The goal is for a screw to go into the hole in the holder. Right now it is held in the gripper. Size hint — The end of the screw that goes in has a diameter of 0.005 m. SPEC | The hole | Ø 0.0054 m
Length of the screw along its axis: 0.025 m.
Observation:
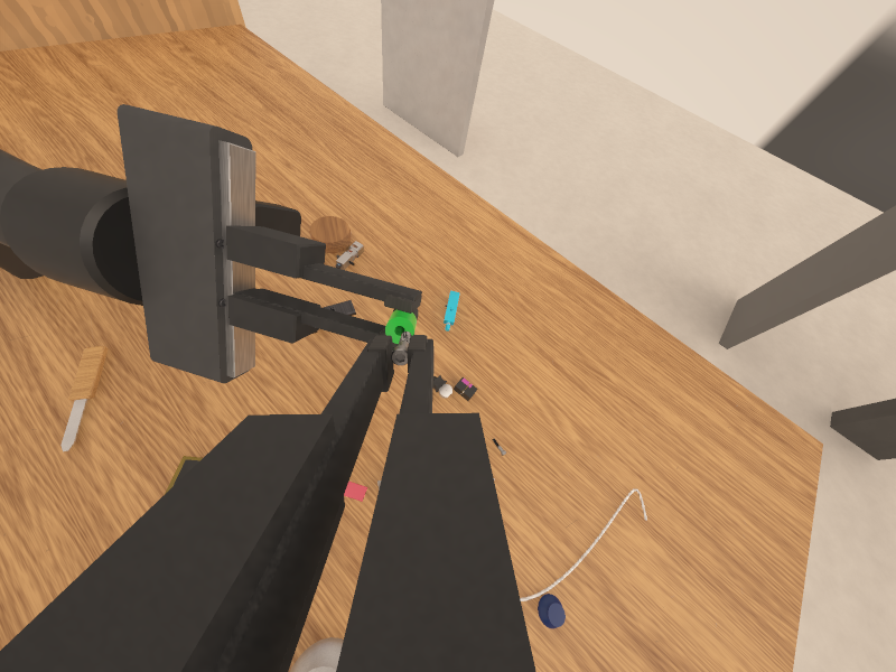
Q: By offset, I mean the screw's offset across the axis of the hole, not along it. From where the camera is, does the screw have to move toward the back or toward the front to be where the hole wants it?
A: back

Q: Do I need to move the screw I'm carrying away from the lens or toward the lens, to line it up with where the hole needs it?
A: I need to move it away from the lens.

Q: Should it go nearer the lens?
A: No

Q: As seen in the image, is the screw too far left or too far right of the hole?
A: Too far right

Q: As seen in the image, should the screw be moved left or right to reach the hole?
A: Left
